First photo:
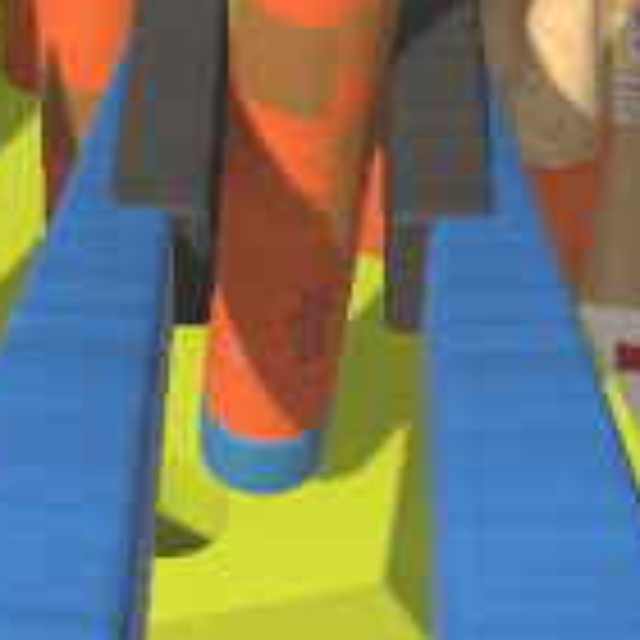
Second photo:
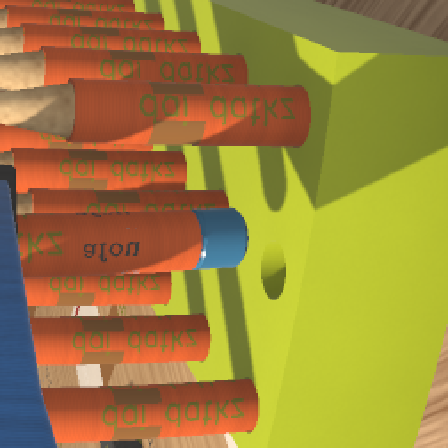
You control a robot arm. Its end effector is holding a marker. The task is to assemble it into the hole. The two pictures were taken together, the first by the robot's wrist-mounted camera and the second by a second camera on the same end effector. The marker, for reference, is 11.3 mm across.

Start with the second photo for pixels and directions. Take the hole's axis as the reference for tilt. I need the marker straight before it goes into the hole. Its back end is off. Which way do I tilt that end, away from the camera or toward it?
Away from the camera.
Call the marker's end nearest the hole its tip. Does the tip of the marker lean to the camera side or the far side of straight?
It leans to the far side, by 6°.
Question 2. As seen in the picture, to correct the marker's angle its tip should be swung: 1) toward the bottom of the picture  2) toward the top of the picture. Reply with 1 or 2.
1
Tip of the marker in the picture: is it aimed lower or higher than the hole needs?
higher
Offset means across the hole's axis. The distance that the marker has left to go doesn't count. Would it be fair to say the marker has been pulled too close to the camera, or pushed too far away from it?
pulled
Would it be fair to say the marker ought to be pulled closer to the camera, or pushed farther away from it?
pushed
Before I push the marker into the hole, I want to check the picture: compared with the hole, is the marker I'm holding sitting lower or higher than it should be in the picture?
higher
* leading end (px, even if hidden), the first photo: [261, 447]
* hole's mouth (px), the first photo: [165, 505]
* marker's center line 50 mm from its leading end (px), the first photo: [306, 86]
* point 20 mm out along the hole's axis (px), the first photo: [166, 372]
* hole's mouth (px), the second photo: [273, 270]
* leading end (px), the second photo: [236, 237]
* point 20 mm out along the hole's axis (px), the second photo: [176, 273]
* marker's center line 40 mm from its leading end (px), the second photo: [30, 245]
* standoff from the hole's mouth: 10 mm
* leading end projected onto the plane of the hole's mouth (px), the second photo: [284, 235]
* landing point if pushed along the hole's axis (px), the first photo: [257, 510]
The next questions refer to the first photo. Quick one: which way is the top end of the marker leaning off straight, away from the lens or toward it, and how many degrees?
Toward the lens, 6°
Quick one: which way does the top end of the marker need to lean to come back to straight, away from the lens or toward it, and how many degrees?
Away from the lens, 6°
